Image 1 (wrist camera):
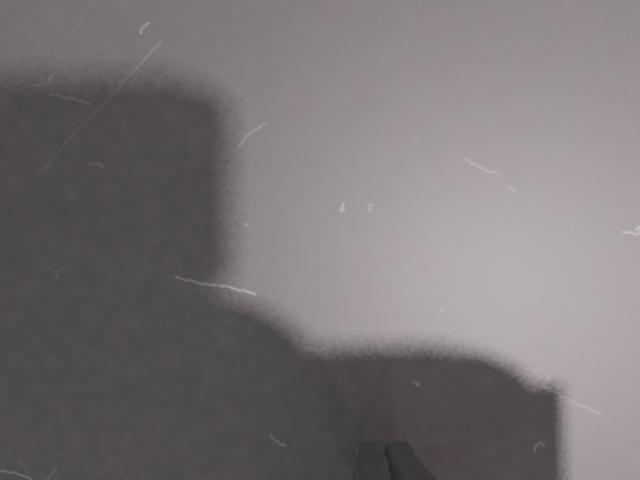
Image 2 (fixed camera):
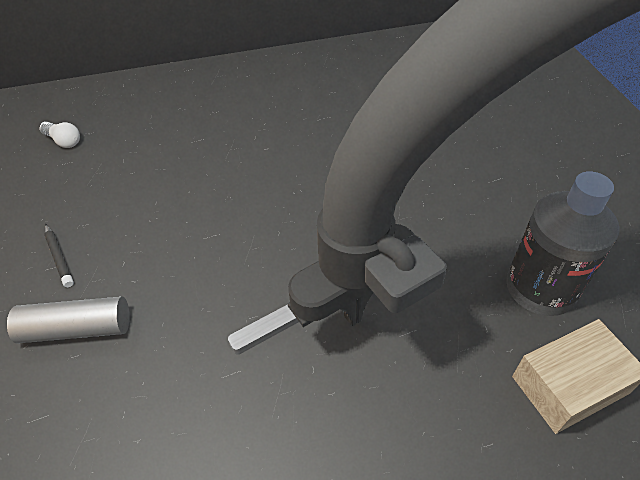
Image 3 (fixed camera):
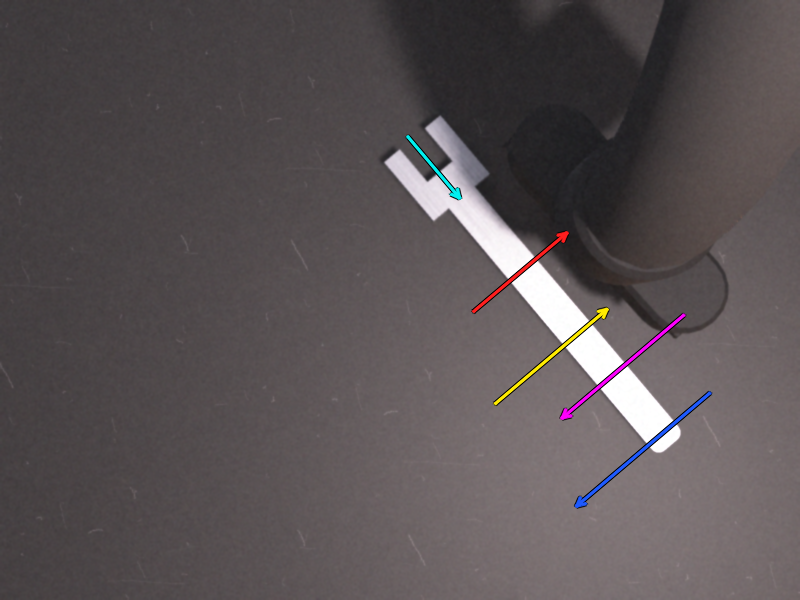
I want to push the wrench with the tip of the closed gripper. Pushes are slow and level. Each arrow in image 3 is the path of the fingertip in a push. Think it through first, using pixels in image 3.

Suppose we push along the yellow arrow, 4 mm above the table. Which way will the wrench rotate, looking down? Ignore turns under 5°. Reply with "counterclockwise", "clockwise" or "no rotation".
Center of mass: [527, 277]
Path: [495, 403] to [606, 309]
Looking along the push, its line passes 39 mm right of the center of mass.
Pushing on the right turns it counterclockwise.
Answer: counterclockwise
